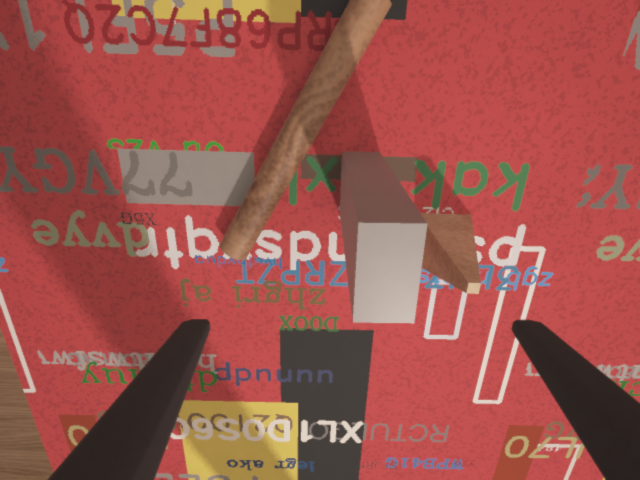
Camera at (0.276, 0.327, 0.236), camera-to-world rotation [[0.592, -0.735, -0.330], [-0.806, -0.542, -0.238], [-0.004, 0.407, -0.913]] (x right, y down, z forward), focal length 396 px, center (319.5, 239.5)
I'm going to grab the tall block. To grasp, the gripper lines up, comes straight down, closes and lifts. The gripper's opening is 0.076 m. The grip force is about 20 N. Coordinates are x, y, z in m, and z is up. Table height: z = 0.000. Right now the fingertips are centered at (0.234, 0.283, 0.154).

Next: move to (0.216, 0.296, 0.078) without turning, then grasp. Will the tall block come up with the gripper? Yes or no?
No
